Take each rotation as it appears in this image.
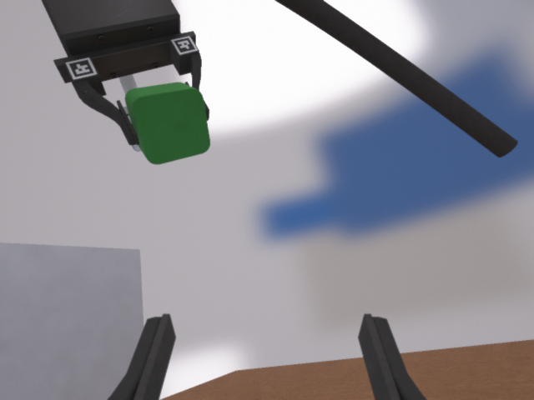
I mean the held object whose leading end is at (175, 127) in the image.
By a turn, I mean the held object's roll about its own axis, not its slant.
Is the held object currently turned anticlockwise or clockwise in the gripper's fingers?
clockwise
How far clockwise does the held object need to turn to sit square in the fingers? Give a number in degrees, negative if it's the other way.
-6
